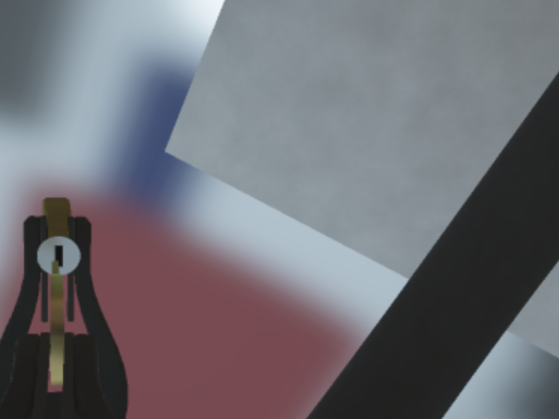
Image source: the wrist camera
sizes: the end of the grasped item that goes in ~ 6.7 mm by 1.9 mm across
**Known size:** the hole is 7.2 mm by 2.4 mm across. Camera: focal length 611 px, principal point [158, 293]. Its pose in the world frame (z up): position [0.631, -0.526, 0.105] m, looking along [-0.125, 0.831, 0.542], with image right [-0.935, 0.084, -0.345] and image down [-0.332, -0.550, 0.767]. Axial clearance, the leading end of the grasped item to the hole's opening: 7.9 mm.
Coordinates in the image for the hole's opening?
[58, 256]
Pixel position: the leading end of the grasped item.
[54, 267]
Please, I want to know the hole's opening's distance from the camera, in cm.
18.6 cm
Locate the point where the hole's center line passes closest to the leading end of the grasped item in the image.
[59, 267]
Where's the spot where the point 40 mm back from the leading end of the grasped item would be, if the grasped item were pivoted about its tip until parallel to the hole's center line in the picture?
[58, 340]
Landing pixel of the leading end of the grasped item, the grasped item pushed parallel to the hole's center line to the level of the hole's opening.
[54, 256]
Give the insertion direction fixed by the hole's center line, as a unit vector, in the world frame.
[0.20, 0.96, 0.18]
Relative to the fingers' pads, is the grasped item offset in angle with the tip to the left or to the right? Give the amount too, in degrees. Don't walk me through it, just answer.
Left, 2 degrees
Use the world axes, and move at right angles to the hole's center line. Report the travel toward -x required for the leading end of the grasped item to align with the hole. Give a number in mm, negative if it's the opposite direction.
1
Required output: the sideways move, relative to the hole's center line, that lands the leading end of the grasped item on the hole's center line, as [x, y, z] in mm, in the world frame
[-1.2, 0.3, -0.3]
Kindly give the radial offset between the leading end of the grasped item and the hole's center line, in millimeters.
1 mm
